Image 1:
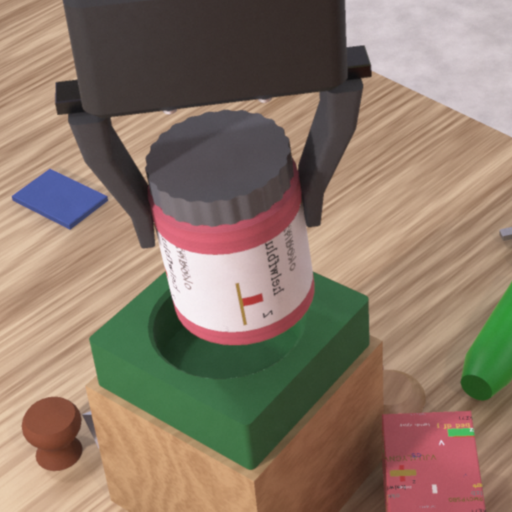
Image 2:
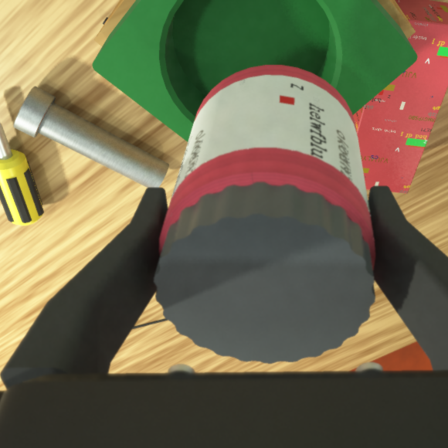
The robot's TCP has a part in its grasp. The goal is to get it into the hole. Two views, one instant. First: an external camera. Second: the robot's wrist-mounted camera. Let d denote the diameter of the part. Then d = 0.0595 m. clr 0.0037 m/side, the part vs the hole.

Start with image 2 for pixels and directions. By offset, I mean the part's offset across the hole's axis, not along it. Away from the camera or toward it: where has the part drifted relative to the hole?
Away from it
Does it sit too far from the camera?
Yes.
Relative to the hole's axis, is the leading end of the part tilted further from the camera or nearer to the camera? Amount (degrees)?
1° nearer
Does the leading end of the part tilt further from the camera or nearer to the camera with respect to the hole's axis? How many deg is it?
1° nearer
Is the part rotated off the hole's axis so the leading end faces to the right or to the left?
Right
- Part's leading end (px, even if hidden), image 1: (245, 296)
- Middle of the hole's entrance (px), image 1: (227, 320)
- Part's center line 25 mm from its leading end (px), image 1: (236, 253)
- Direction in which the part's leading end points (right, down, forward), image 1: [0.12, 0.76, 0.64]
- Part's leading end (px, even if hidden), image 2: (274, 140)
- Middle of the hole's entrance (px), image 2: (250, 64)
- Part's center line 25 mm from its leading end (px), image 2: (271, 179)
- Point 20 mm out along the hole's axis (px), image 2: (250, 86)
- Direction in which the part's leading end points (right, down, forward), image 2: [0.05, -0.66, 0.75]
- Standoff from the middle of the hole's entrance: 29 mm
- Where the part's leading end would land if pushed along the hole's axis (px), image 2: (272, 104)
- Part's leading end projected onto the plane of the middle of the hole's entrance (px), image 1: (250, 344)
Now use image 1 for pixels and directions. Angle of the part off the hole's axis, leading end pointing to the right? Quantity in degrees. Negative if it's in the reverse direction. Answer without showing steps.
+4
